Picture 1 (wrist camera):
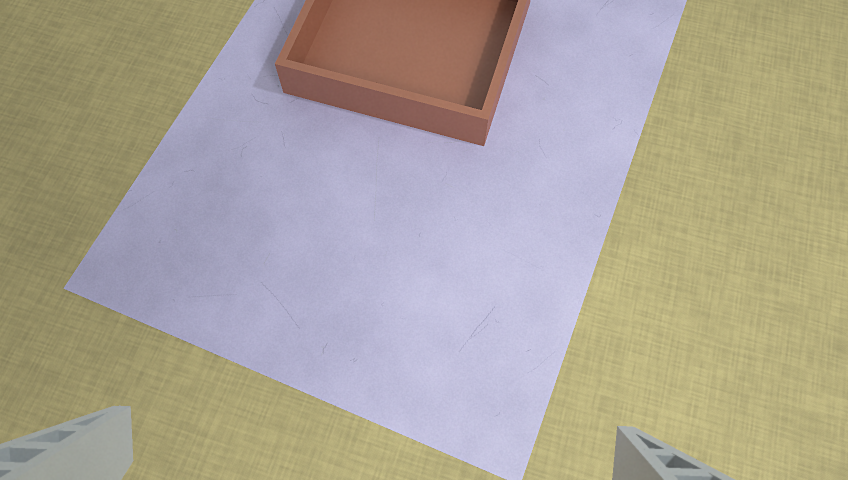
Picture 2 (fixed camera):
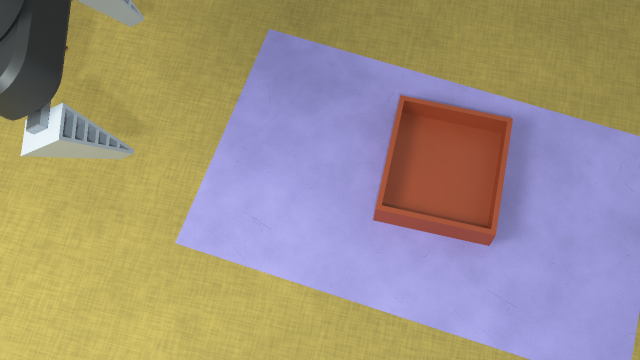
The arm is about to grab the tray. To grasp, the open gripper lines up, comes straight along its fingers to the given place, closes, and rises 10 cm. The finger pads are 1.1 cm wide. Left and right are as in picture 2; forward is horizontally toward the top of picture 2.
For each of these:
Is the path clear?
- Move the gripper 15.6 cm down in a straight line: No
